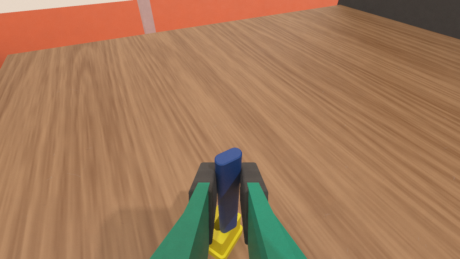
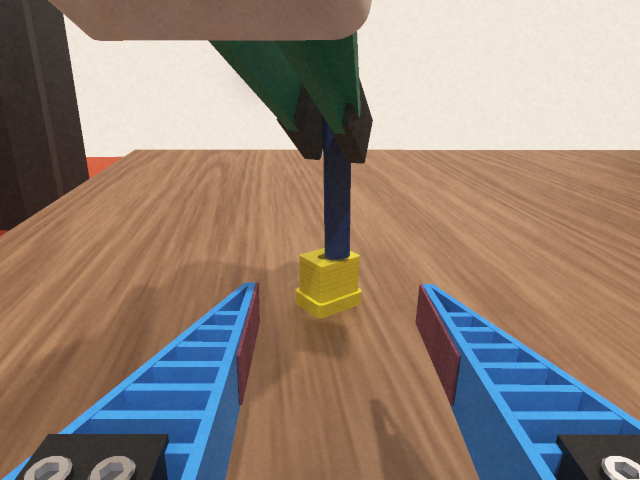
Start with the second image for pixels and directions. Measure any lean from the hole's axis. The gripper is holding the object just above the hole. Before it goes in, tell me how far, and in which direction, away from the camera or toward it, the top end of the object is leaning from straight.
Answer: 6 degrees, toward the camera
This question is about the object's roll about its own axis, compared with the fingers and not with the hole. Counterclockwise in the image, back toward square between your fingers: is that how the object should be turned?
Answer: No
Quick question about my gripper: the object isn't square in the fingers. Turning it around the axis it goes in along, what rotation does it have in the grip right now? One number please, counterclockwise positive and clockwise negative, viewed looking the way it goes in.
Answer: 30°
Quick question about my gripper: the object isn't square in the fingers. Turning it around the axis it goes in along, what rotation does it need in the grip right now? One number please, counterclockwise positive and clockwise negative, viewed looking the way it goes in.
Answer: -30°
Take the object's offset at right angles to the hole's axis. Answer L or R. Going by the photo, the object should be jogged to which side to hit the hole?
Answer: L
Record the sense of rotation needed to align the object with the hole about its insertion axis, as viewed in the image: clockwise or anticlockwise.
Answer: anticlockwise
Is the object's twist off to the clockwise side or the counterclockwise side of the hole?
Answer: clockwise
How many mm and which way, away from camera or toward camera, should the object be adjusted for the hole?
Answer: 6 mm away from the camera.
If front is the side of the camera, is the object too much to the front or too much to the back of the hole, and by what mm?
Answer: Too much to the front, 6 mm.
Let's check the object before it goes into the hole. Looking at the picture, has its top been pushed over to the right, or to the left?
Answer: Left
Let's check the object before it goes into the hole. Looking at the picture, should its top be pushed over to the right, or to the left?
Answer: Right
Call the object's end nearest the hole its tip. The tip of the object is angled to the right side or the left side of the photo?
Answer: It is angled to the right side.
